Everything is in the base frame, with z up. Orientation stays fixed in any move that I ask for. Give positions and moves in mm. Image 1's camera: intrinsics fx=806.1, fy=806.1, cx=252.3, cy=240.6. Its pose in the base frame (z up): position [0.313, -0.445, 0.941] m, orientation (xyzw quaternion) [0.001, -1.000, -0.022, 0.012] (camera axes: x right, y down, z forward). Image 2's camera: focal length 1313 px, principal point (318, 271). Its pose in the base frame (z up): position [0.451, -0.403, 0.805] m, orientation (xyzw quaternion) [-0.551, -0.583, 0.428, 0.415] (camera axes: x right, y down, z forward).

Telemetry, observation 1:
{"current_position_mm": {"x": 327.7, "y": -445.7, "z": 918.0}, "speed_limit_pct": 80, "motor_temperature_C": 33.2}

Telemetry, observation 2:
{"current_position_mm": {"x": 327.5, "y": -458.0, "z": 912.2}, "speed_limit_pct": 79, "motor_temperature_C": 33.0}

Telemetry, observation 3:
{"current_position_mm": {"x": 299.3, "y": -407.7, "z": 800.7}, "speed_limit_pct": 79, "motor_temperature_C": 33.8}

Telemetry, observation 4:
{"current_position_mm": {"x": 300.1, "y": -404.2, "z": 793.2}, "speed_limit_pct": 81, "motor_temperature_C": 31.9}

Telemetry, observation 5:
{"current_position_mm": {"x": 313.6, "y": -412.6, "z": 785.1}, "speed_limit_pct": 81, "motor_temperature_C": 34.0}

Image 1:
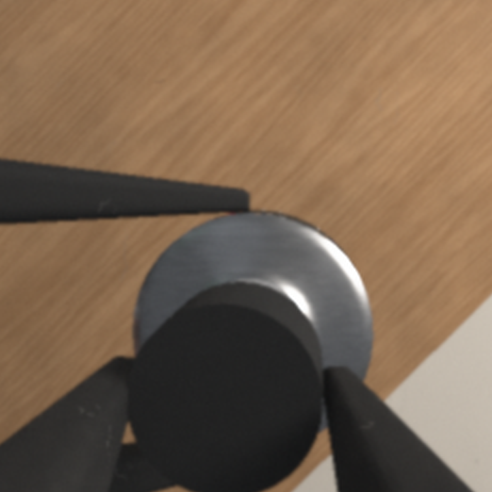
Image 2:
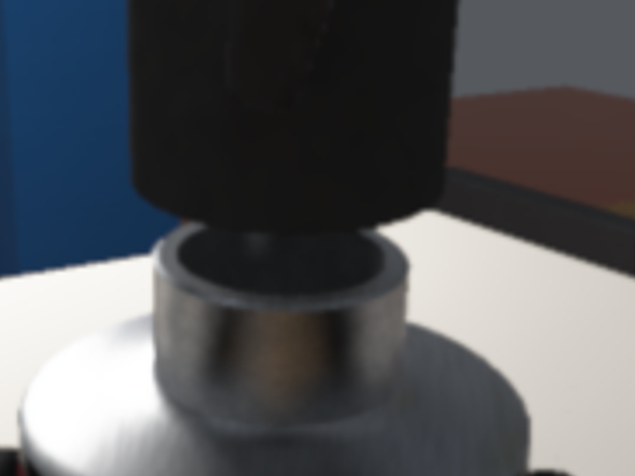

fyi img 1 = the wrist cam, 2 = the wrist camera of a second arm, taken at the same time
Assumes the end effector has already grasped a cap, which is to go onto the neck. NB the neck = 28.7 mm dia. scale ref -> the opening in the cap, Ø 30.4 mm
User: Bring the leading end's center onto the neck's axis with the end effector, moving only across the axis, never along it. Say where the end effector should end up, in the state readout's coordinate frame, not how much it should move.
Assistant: {"x": 313.7, "y": -413.0, "z": 785.1}
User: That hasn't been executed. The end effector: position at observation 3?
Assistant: {"x": 299.3, "y": -407.7, "z": 800.7}
